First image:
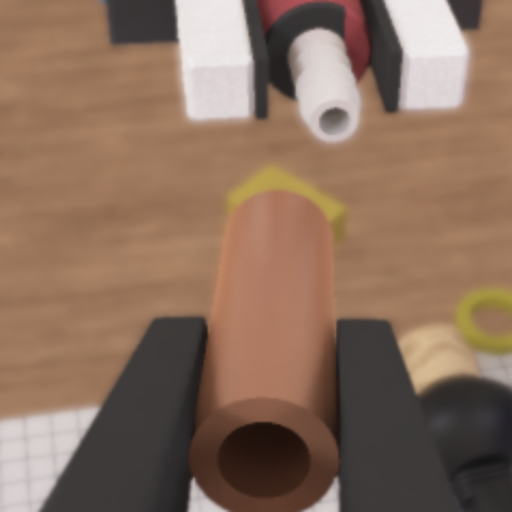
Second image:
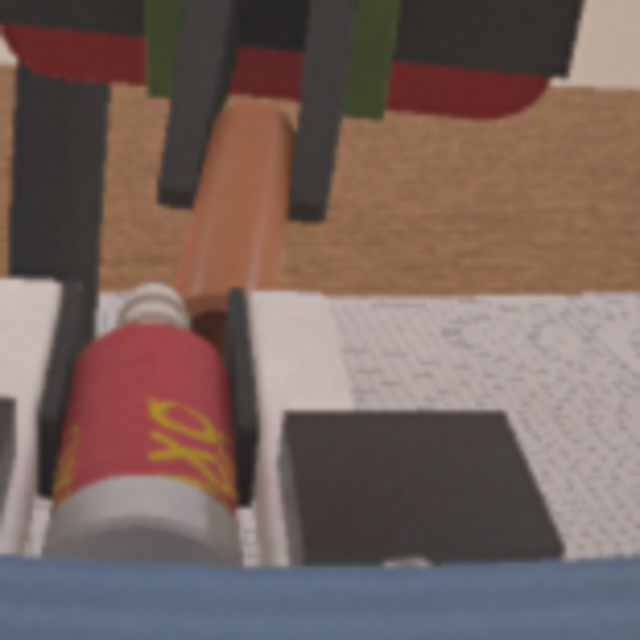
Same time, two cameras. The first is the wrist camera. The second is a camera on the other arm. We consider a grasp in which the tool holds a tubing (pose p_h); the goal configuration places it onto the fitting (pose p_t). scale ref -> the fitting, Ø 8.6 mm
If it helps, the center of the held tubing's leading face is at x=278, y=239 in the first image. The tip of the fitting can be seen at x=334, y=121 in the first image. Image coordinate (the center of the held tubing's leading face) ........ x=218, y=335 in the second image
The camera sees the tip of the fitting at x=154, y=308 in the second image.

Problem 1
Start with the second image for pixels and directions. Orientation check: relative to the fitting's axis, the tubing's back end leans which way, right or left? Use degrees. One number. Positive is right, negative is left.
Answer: 9
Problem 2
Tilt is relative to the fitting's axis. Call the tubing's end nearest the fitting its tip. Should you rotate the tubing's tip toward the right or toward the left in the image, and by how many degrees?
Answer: Toward the right, 9°
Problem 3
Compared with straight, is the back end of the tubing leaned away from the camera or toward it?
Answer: Toward the camera
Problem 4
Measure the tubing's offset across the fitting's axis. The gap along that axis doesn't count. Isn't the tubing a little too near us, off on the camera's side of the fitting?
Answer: No
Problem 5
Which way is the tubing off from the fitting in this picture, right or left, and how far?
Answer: Right, 8 mm
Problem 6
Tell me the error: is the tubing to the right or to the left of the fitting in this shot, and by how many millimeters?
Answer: To the right, 8 millimeters
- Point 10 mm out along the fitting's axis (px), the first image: x=345, y=163
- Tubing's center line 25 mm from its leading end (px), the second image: x=238, y=225
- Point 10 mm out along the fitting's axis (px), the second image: x=155, y=271
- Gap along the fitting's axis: 12 mm
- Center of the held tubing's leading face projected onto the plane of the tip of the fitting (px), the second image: x=221, y=381
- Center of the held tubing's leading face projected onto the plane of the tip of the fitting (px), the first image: x=269, y=187
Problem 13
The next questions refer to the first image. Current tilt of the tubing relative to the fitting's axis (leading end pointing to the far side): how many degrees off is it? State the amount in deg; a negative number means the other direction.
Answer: 14
